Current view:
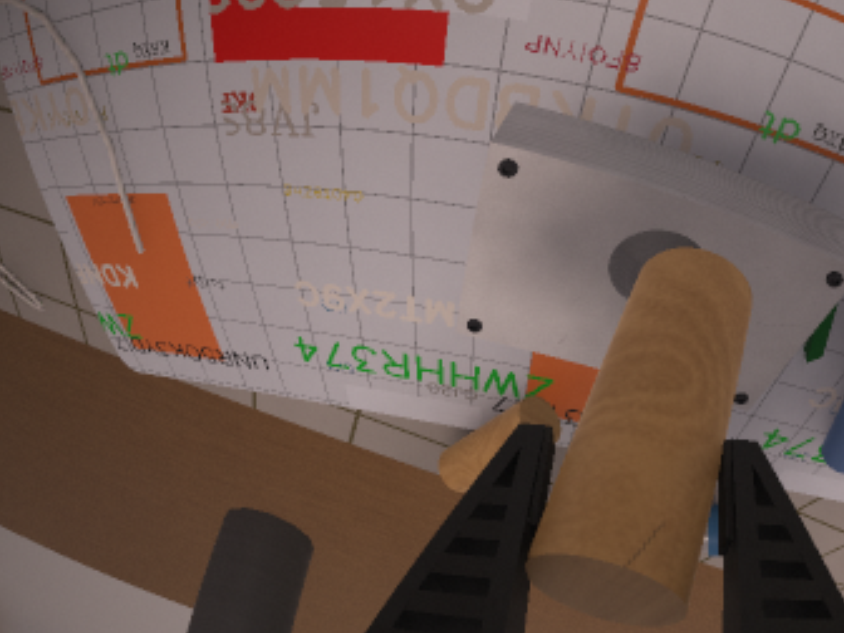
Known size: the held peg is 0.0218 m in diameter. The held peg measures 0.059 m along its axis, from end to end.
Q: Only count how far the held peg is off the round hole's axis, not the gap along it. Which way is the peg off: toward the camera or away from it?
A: Toward the camera, 24 mm.
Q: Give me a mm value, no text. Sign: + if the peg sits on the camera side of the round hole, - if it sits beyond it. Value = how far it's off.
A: 24
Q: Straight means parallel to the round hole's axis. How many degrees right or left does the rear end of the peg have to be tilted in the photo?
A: 11° right.
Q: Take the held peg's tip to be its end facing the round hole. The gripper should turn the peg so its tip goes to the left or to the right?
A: So the tip goes to the left.
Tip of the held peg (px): [694, 295]
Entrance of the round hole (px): [659, 271]
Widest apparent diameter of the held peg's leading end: 117 px
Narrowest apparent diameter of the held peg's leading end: 88 px
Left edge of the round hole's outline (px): [608, 270]
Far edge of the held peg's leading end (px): [691, 337]
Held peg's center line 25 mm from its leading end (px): [664, 394]
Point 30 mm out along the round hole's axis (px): [654, 353]
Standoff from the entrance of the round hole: 38 mm
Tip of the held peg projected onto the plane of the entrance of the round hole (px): [693, 193]
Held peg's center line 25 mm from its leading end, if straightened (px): [694, 398]
